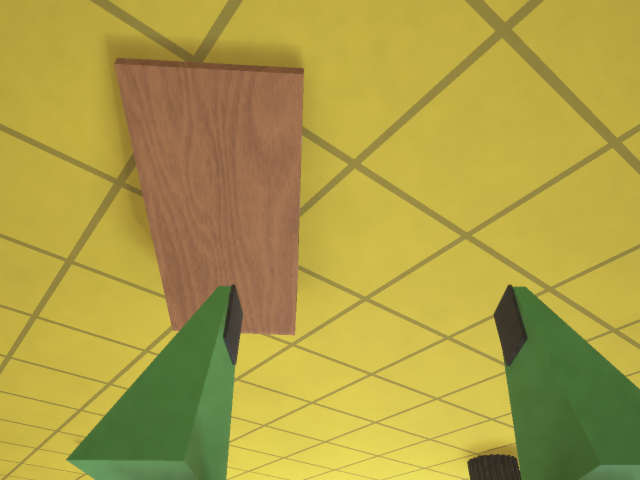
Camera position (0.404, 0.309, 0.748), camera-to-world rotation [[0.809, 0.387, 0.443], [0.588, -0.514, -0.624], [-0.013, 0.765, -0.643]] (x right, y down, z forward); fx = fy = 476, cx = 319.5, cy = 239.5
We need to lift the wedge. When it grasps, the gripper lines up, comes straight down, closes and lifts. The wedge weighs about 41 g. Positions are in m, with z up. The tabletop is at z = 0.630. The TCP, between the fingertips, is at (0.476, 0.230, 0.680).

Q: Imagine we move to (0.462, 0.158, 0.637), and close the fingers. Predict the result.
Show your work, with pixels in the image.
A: Open fingertips: (136, 277) and (304, 277)
Their height above the table: 0.007 m
Way in: clear.
The fingers overlap it by 0.014 m from their tips.
Width at the pads: 0.050 m
Once gripped, the pads press on it about 5° from head-on.
Weight: about 41 g
Center of mass: (230, 243), 0.023 m horizontally from the middle of where it's gripped
The pads can hold that.
Answer: It's held firmly, and lifts cleanly.

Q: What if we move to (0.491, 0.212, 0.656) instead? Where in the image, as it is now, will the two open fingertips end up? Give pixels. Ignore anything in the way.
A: (263, 279) and (469, 279)
